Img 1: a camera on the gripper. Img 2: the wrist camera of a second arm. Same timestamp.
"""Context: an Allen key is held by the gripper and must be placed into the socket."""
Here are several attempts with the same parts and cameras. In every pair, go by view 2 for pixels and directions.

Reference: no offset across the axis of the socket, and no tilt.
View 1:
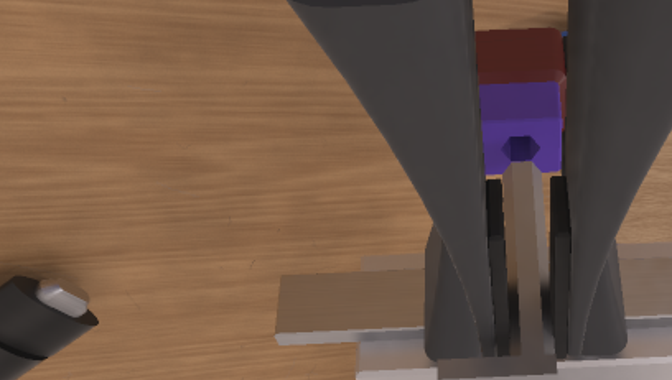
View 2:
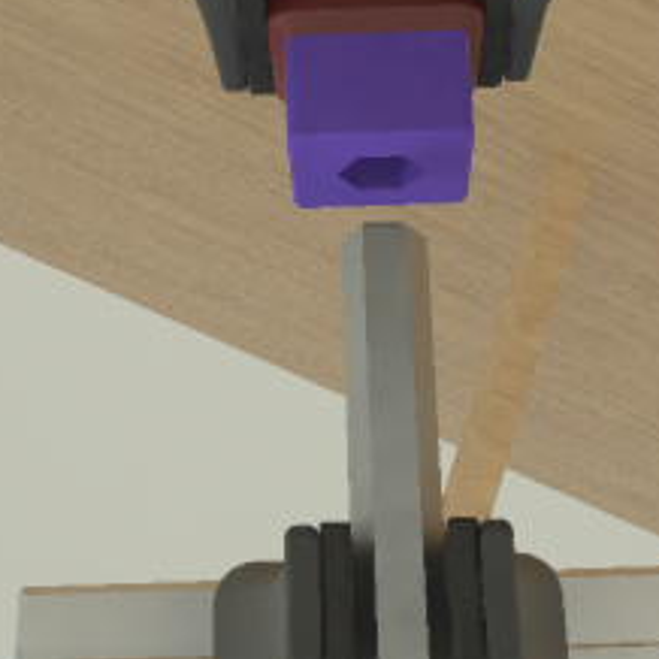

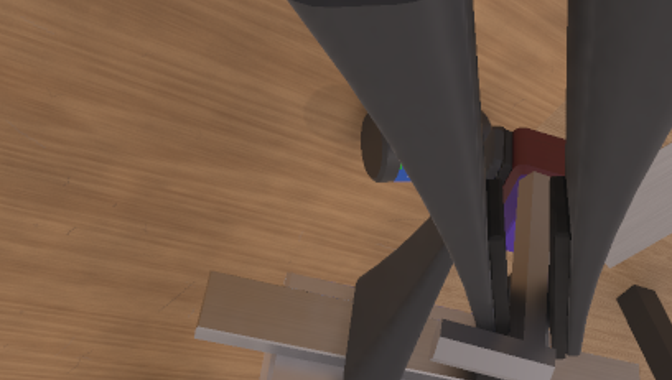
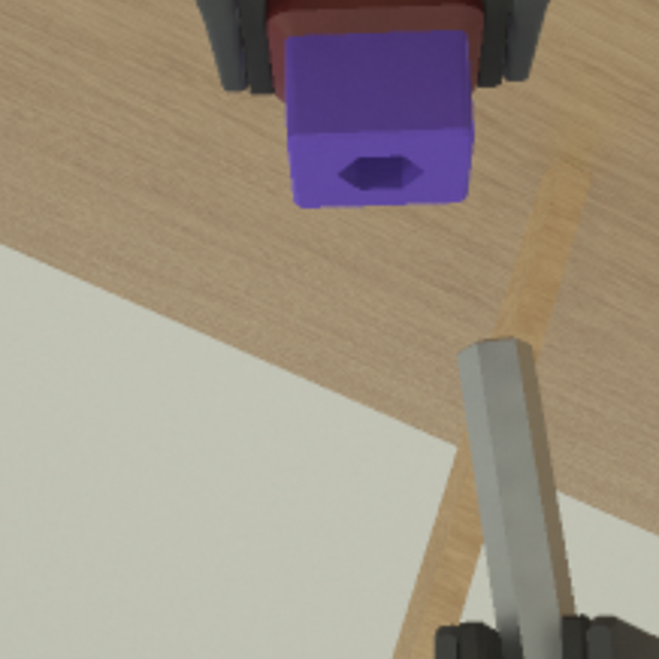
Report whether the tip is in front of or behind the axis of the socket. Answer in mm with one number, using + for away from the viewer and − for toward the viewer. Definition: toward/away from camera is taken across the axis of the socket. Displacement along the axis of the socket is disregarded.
22.2

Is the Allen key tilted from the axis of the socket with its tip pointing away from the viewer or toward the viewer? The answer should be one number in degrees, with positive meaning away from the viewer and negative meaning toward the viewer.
-4

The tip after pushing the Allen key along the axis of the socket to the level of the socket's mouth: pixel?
(487, 265)

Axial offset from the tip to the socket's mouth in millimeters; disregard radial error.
8.0 mm

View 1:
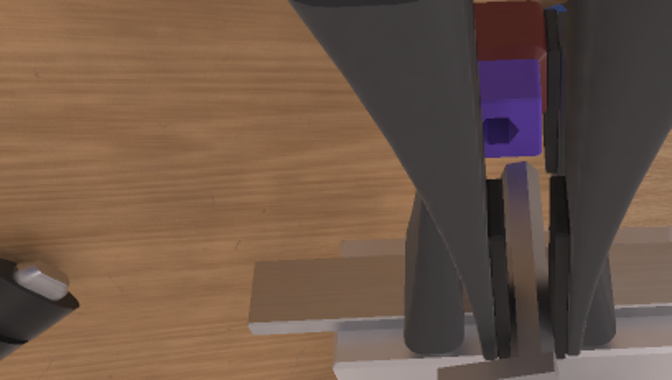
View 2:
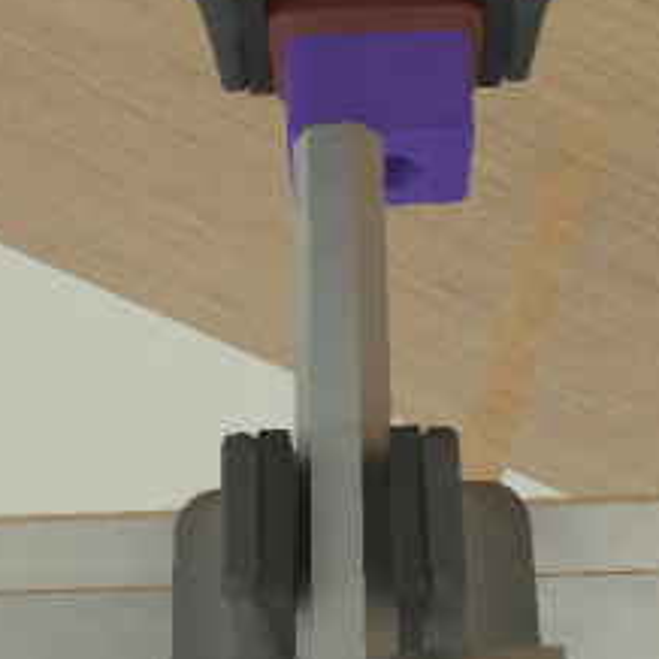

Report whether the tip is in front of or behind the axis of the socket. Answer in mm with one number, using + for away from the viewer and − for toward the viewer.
-9.7

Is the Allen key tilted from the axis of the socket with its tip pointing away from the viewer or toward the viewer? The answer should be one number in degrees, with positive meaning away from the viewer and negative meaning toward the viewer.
-2

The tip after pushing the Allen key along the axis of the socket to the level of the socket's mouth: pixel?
(337, 123)

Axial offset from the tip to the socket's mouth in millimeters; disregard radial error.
1.1 mm
